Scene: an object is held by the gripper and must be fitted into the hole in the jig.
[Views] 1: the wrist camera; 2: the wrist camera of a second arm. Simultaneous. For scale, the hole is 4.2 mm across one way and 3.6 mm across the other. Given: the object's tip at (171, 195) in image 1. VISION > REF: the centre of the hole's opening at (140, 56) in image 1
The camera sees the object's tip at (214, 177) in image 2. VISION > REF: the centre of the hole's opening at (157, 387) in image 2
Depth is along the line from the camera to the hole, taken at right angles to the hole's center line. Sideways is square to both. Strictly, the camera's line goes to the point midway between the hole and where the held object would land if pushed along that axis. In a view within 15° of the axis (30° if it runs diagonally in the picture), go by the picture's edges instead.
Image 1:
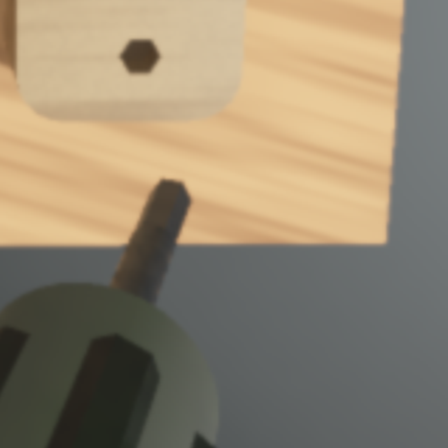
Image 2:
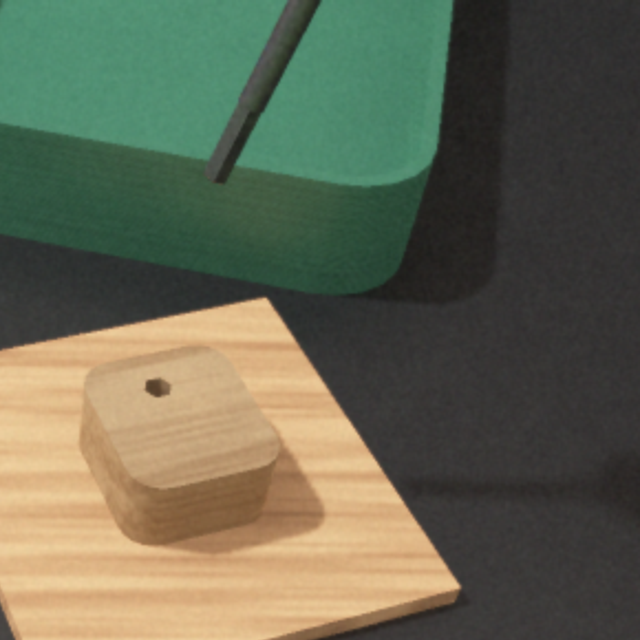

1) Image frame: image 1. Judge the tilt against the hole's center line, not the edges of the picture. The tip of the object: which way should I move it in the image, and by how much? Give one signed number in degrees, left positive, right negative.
17°
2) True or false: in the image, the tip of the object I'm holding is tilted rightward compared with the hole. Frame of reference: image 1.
True
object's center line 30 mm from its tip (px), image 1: (103, 368)
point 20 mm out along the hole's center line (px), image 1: (180, 129)
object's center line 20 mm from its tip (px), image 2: (292, 25)
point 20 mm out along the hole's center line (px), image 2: (175, 274)
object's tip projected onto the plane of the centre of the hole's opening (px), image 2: (179, 382)
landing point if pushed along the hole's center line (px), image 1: (105, 58)
